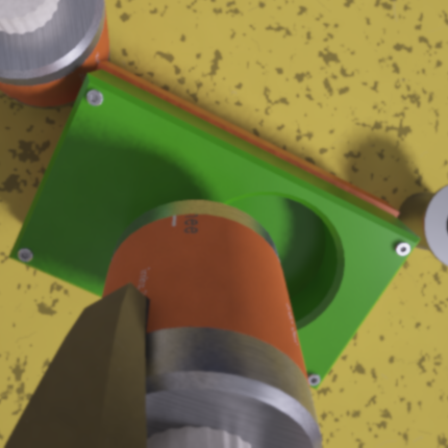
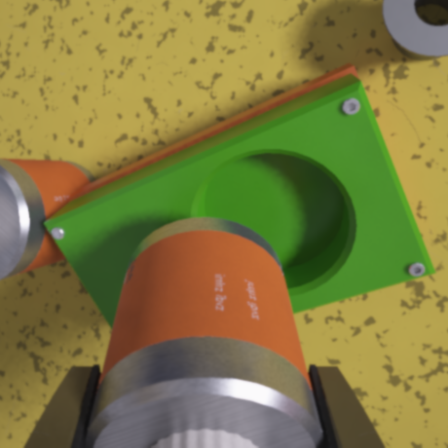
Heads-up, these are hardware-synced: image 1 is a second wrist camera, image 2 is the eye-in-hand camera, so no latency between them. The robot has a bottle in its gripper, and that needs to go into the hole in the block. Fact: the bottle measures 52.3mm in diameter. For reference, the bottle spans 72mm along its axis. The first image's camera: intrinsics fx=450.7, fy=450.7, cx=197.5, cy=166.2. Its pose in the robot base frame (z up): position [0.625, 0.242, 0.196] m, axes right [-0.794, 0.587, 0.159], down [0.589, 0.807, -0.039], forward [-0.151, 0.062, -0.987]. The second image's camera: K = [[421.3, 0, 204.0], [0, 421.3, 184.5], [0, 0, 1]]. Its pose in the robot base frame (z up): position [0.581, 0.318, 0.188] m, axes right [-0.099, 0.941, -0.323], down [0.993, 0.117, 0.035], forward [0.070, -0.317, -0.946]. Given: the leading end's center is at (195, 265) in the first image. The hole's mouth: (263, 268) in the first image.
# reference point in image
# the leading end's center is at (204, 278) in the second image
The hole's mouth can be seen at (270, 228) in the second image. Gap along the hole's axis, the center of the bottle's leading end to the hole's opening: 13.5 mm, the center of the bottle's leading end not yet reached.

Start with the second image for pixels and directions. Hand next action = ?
Swing the bottle's back end 12° left and 6° to the near side, pivoting on its leading end. Move the bottle 18.3 mm right and 17.5 mm to the near side. Then push it straight in.
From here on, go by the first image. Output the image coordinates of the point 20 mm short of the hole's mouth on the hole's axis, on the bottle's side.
(272, 299)
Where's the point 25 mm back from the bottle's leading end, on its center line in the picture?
(195, 328)
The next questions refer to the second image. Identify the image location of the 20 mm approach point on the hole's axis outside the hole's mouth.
(267, 256)
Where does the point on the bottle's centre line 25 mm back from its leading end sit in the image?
(204, 336)
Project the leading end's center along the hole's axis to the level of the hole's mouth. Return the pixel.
(211, 258)
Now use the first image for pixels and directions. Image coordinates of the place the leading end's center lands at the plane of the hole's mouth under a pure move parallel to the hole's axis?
(195, 246)
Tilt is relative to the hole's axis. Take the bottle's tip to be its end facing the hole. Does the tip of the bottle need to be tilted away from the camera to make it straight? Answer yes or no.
yes
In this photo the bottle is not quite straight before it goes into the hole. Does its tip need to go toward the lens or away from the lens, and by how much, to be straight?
Away from the lens, 13°
